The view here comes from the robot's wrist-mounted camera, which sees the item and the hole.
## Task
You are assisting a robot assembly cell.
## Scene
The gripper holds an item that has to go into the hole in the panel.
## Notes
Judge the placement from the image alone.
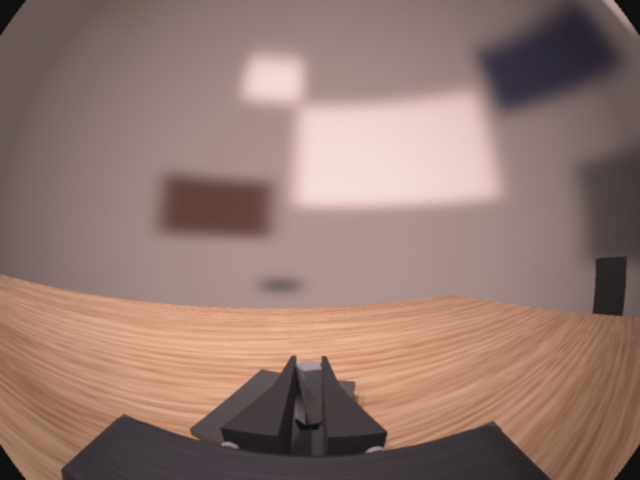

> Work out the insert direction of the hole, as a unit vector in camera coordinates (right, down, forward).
[-0.01, 1.00, -0.08]

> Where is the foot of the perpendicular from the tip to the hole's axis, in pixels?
(308, 420)

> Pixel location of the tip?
(309, 418)

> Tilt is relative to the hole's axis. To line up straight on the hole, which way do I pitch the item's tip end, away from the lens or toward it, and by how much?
Away from the lens, 5°

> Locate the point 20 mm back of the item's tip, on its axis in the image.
(309, 385)

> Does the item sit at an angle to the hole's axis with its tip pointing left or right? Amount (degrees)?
0°

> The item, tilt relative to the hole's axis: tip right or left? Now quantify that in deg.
0°

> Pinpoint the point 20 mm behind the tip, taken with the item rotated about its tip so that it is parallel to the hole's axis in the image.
(309, 387)

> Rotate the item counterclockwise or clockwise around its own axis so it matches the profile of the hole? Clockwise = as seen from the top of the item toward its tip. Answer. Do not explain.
clockwise

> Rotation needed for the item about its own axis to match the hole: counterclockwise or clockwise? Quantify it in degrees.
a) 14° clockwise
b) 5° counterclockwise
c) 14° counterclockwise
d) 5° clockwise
a

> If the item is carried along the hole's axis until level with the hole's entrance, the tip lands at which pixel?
(309, 421)

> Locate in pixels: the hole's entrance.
(308, 422)
